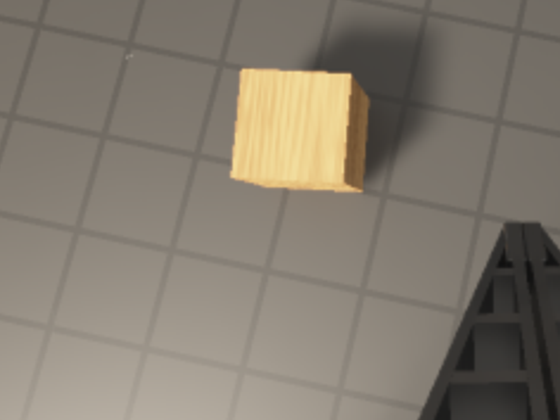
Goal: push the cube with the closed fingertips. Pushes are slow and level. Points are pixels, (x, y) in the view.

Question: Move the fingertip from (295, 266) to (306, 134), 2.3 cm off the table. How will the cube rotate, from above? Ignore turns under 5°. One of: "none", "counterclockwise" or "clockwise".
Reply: none
